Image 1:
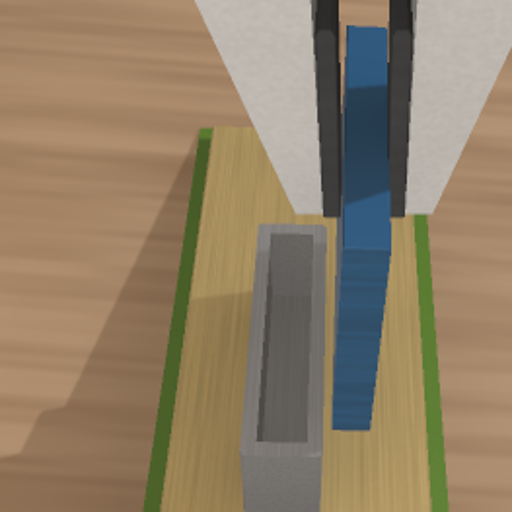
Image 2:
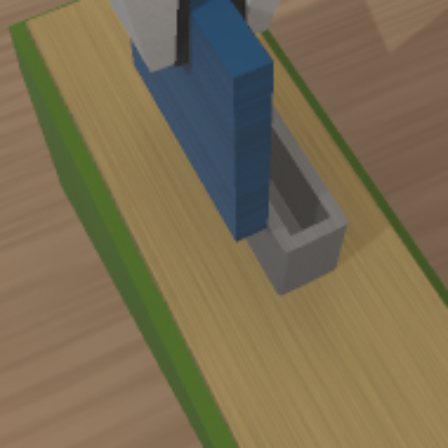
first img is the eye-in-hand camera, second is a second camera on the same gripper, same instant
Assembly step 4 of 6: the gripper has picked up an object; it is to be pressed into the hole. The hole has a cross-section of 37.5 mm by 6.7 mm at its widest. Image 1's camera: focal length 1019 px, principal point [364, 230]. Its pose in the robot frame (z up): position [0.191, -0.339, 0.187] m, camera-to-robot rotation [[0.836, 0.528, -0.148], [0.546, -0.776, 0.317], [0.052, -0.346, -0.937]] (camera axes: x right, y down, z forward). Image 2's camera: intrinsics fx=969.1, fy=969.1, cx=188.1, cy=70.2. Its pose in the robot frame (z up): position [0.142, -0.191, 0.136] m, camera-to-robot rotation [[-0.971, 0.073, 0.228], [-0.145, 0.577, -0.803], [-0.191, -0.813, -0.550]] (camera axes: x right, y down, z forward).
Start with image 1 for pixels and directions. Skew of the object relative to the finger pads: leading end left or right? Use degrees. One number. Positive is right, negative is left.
-3
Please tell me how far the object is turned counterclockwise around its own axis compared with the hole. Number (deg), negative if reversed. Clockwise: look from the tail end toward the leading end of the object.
-1
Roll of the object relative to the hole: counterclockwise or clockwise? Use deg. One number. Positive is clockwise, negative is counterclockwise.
1
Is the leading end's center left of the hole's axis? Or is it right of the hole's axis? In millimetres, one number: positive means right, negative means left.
9.2
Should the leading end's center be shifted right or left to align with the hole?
left
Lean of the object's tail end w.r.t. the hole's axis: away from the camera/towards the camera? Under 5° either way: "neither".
neither
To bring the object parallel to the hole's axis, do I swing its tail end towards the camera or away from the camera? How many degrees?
3° away
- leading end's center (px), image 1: [351, 318]
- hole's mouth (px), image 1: [287, 328]
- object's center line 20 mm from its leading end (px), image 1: [358, 228]
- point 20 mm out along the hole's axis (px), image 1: [287, 234]
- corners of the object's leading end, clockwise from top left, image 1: [336, 222], [369, 223], [369, 431], [331, 430]
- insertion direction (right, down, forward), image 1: [-0.05, 0.68, 0.73]
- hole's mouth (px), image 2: [249, 129]
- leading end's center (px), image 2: [196, 141]
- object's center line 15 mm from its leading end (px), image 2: [192, 81]
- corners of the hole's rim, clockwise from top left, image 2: [178, 50], [214, 36], [330, 217], [290, 236]
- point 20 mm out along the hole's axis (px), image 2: [254, 53]
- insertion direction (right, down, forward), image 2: [0.02, 0.57, 0.82]
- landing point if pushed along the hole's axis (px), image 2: [196, 151]
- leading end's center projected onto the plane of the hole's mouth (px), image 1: [351, 331]
